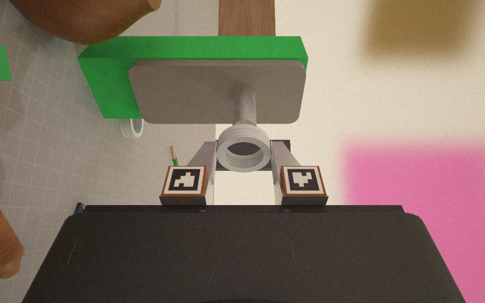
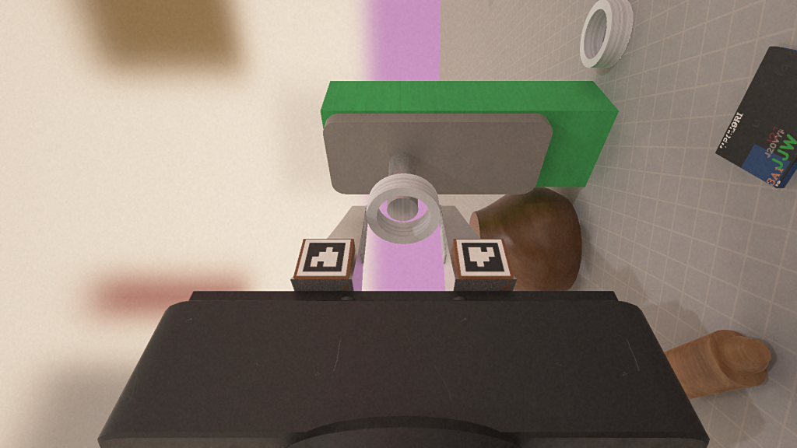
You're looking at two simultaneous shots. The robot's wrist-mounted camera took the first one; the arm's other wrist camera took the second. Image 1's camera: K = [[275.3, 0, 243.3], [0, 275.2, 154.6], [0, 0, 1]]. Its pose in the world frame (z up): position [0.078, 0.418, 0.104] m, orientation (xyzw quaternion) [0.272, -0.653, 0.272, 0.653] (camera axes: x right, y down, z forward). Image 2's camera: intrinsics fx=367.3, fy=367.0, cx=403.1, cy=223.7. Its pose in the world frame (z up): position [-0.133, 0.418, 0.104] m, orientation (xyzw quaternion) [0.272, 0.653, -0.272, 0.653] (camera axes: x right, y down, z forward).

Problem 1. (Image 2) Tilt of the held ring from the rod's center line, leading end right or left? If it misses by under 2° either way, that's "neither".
neither
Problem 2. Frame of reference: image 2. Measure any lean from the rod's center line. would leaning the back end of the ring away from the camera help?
yes
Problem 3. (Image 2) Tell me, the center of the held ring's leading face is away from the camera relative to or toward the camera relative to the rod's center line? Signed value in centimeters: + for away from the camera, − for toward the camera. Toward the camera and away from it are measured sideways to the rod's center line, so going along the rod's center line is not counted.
-0.72
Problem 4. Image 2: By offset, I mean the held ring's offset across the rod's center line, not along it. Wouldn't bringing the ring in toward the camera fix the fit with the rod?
No
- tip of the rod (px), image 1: [244, 129]
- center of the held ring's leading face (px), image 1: [243, 143]
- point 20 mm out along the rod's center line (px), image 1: [244, 154]
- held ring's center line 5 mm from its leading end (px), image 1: [243, 149]
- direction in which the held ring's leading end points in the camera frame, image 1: [0.00, -0.75, 0.66]
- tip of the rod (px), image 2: [402, 210]
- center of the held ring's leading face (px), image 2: [403, 202]
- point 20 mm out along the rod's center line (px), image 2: [402, 243]
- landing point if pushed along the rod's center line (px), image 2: [403, 197]
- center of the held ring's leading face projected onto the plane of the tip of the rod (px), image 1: [243, 139]
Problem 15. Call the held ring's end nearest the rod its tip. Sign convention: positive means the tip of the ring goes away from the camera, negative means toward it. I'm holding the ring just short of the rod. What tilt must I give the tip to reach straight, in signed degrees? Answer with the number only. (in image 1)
4
